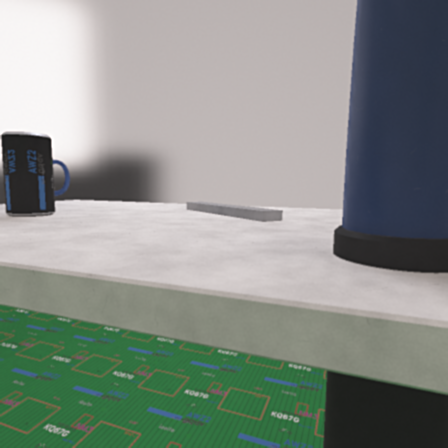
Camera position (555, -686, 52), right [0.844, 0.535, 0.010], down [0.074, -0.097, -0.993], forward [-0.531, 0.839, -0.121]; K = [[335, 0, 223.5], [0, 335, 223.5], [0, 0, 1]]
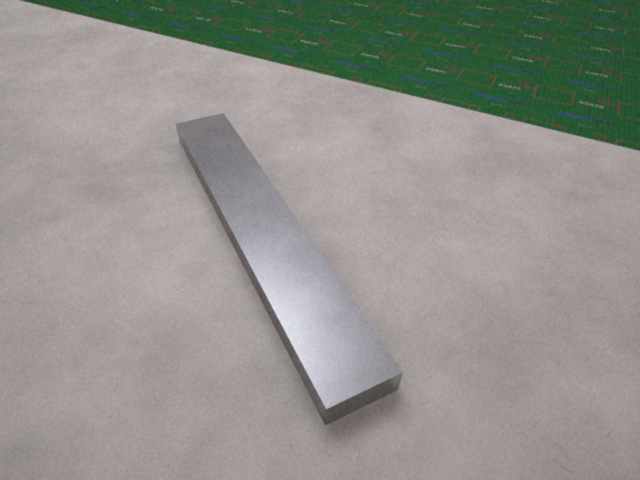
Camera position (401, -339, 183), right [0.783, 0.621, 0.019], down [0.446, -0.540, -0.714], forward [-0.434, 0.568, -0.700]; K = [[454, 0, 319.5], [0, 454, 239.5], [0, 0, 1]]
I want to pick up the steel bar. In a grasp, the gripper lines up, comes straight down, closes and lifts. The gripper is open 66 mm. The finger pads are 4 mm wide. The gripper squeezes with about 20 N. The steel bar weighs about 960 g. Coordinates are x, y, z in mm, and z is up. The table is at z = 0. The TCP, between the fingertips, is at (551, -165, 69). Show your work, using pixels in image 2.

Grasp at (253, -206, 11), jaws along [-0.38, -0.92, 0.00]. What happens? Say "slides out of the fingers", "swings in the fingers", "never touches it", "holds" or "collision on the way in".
Open fingertips: (199, 233) and (306, 198)
Their height above the table: 11 mm
Way in: clear.
The fingers overlap it by 4 mm from their tips.
Width at the pads: 35 mm
Once gripped, the pads press on it head-on.
Weight: about 960 g
Center of mass: (259, 224), 5 mm horizontally from the middle of where it's gripped
The pads can hold that.
Answer: holds
